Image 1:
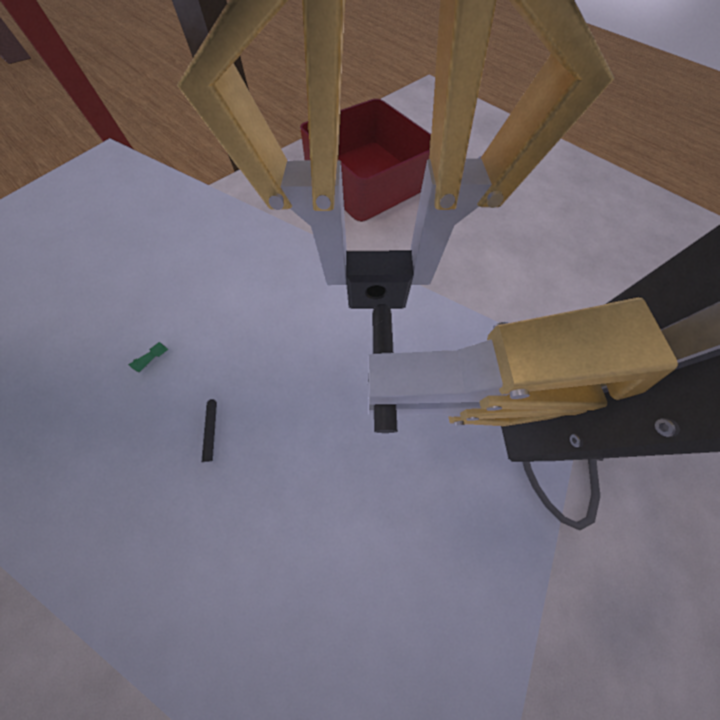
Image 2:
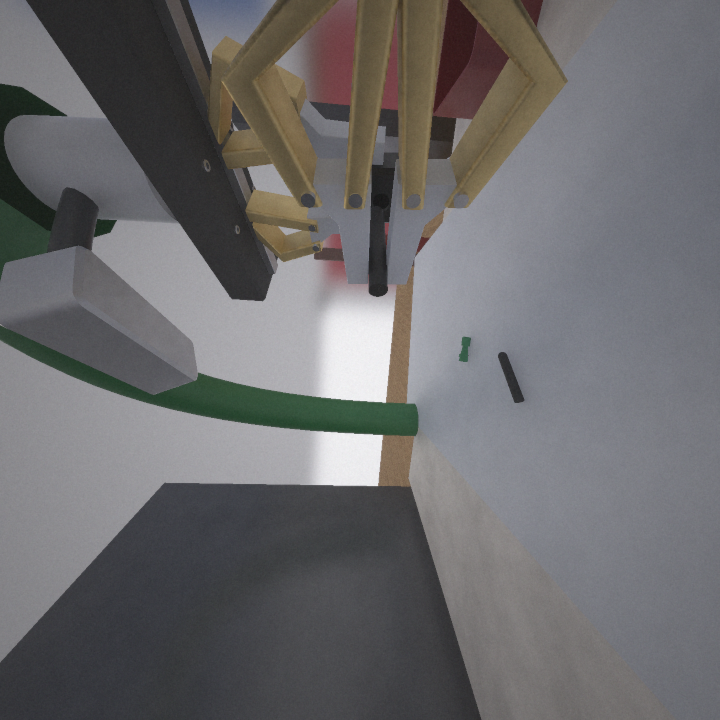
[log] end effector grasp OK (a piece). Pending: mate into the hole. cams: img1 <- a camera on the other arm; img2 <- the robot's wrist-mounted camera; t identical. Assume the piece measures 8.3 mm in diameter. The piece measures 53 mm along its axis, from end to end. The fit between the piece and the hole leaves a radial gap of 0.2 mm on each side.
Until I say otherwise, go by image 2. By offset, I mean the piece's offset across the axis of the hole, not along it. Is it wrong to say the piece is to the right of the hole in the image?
Yes

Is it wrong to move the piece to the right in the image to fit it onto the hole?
No

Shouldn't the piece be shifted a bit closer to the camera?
No

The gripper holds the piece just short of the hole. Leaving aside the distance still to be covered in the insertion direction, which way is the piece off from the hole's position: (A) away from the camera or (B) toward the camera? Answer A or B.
B

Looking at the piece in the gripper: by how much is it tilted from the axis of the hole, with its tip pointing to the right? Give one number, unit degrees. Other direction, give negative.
0
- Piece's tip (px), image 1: (381, 305)
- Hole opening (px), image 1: (376, 292)
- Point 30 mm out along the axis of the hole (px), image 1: (377, 352)
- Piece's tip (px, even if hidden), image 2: (376, 210)
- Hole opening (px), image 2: (381, 202)
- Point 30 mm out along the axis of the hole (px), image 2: (382, 242)
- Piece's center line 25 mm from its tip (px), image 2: (376, 244)
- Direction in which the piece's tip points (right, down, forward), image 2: [0.01, -0.90, 0.44]
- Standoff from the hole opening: 9 mm
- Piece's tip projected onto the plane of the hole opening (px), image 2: (375, 199)
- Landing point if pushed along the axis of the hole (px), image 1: (381, 288)

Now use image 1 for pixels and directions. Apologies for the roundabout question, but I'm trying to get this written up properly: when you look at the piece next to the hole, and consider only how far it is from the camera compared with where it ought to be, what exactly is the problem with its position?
It's too close to the camera

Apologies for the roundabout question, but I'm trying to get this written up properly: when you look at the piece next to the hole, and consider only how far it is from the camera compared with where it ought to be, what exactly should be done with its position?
Move it farther from the camera

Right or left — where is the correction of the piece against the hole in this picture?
Left
